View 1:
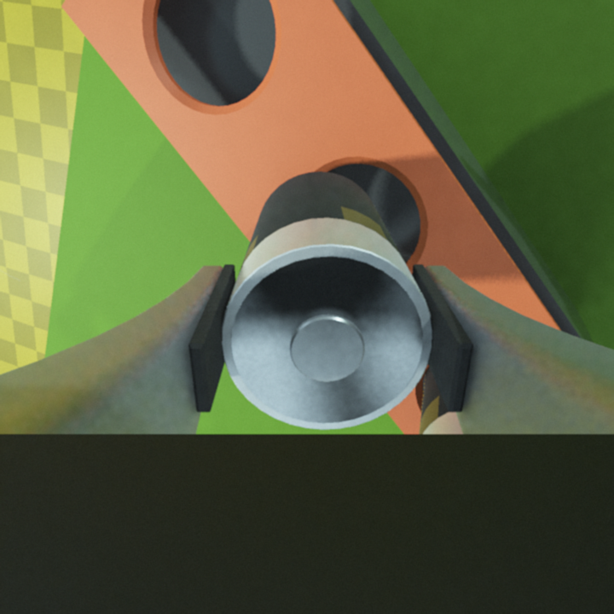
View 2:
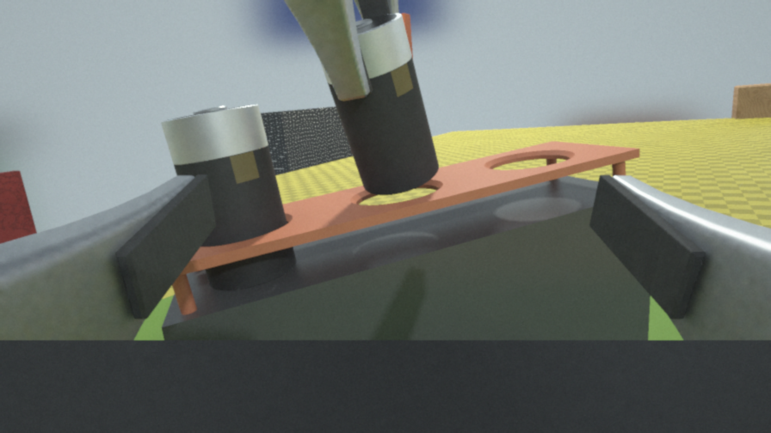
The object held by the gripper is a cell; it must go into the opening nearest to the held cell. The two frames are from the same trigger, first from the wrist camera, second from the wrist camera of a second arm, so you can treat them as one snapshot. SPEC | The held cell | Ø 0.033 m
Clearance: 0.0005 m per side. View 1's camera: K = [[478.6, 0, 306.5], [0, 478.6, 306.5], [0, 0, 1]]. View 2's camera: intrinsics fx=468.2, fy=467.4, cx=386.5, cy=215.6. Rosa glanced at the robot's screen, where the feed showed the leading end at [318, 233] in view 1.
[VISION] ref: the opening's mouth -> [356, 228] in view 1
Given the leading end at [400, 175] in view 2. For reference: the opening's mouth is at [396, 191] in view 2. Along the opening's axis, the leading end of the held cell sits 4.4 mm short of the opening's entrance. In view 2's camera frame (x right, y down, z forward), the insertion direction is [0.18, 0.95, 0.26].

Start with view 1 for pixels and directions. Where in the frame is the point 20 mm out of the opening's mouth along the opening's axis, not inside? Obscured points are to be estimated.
[340, 251]
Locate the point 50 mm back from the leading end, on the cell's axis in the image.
[324, 315]
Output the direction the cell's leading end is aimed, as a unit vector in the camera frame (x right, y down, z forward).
[0.00, -0.43, 0.90]
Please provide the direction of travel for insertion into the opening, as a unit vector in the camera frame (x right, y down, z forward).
[0.27, -0.41, 0.87]
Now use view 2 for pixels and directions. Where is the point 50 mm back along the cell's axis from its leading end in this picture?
[366, 57]
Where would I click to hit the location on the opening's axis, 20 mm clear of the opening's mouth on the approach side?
[387, 142]
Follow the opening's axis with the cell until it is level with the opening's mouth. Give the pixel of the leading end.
[402, 185]
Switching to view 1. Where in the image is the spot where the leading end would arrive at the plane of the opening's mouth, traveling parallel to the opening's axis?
[322, 229]
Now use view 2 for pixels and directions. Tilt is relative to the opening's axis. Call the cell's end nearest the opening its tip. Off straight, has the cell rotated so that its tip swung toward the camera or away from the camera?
Away from the camera
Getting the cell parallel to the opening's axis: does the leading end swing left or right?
Left
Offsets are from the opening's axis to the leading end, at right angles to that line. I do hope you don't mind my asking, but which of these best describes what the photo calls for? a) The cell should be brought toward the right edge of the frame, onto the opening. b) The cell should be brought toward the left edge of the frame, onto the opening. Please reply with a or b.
b
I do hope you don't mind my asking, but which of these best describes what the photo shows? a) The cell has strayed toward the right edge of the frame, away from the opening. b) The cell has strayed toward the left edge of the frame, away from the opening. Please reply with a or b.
a
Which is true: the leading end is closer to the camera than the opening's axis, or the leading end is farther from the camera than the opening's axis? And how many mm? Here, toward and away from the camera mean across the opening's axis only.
Farther, 9.1 mm
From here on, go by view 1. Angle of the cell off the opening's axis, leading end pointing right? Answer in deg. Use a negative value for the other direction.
-16
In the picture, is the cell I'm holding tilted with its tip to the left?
Yes
